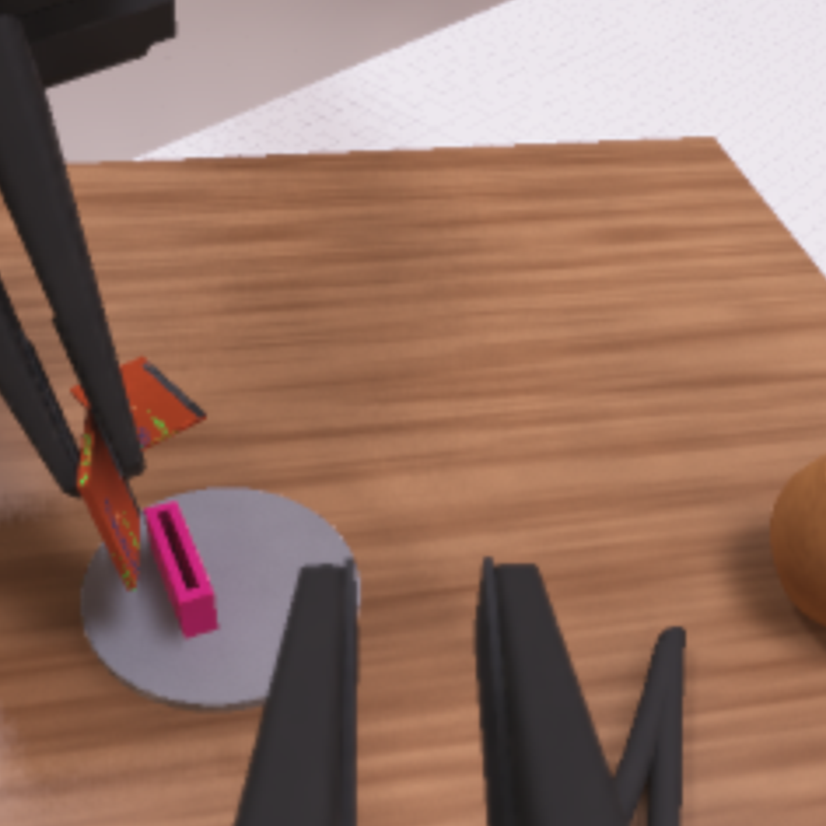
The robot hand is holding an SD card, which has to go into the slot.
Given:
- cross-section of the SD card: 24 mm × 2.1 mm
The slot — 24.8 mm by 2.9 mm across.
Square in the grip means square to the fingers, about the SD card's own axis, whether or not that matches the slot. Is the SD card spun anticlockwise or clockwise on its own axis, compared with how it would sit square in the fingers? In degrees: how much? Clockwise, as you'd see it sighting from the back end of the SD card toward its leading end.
Clockwise, 16°
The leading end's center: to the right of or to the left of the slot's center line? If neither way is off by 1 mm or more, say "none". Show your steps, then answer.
Leading end at (134, 550), slot at (177, 548)
Gap along the axis ≈ 0.8 mm
Pushed straight in, it lands at (135, 553)
Its miss has a component of 42.5 px to the left
Scale that way ≈ 4.54 px/mm
Offset = 42.5 / 4.54 = 9.4 mm
=> Left
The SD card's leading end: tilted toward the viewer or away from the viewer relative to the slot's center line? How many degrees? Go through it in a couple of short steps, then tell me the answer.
If it were straight, the SD card would be seen about 42° from end-on
It's seen about 47° from end-on
Its back end leans 47 - 42 = 5° away from the viewer, so its leading end points toward the viewer
=> Toward, 5°
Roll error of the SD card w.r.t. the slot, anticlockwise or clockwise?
Clockwise
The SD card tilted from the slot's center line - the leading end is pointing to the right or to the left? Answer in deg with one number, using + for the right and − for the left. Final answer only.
9
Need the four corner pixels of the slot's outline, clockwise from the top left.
(156, 512), (168, 509), (199, 586), (186, 590)
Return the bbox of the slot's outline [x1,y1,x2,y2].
[156, 509, 199, 590]
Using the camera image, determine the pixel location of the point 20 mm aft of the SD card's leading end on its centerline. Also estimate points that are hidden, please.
(105, 486)
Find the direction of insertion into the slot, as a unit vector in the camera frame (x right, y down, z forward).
[-0.06, 0.63, 0.78]
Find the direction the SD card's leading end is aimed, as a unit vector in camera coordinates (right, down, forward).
[0.11, 0.65, 0.76]
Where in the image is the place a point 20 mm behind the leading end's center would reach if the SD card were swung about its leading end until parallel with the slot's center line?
(121, 488)
